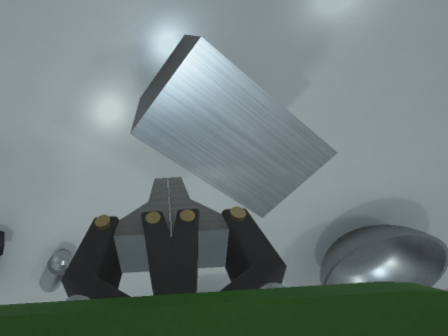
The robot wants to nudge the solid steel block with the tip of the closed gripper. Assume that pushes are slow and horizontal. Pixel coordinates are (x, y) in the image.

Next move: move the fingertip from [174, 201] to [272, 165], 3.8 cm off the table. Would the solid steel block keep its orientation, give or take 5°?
No.
